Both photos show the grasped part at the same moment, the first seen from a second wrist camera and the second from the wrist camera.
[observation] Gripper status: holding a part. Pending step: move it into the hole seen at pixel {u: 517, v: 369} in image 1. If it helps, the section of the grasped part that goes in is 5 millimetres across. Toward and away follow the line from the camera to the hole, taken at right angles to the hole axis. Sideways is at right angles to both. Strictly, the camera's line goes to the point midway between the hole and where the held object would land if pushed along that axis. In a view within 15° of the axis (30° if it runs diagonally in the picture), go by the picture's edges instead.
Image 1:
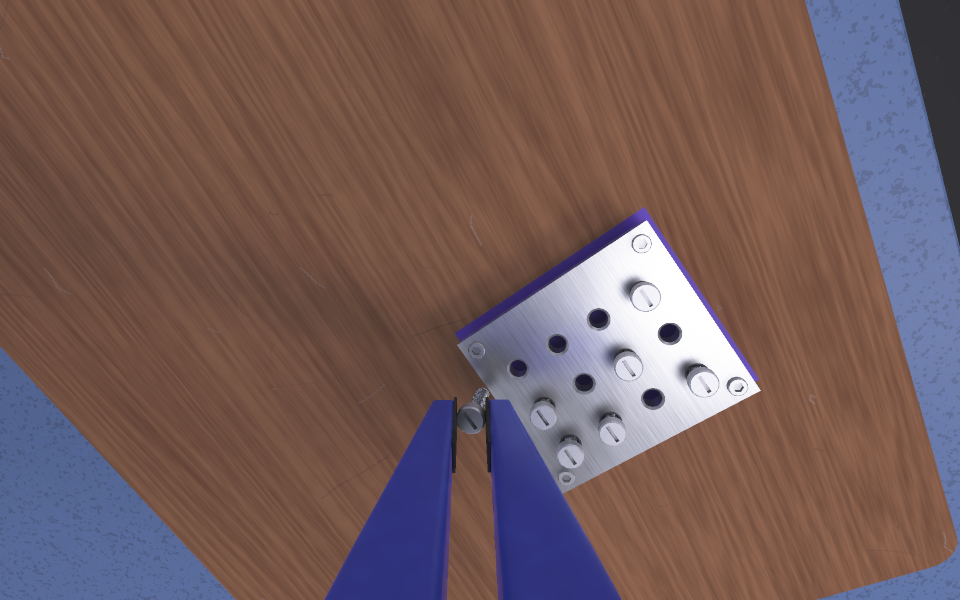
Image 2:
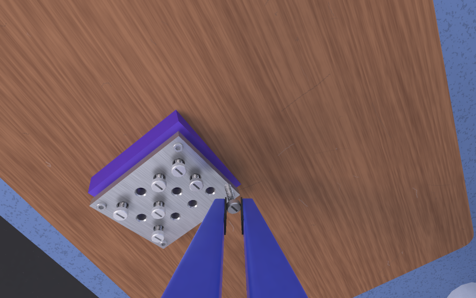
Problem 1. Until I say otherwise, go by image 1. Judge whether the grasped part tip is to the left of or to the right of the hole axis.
left
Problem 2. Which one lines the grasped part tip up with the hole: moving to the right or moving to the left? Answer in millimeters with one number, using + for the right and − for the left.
+8.4
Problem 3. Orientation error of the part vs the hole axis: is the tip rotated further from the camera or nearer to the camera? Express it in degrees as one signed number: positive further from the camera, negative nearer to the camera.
0
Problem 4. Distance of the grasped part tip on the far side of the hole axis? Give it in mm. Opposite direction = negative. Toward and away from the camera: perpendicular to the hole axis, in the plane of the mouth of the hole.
+11.6
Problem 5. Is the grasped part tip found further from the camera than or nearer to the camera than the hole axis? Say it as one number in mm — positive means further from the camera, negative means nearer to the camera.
+11.6
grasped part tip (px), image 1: (482, 393)
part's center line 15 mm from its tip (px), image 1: (474, 410)
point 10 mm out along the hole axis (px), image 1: (514, 378)
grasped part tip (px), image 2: (227, 186)
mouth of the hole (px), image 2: (210, 191)
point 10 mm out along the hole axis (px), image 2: (212, 200)
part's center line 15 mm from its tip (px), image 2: (231, 200)
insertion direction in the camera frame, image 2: [-0.22, -0.50, 0.83]
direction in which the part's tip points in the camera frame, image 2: [-0.22, -0.50, 0.83]
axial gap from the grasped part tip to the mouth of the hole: 6.4 mm
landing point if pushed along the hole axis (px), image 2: (226, 180)
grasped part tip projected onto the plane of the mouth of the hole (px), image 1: (485, 387)
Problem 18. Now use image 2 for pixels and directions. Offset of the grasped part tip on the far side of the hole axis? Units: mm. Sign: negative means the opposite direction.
-6.0
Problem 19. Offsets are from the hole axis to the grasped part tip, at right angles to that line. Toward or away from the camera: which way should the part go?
Away from the camera
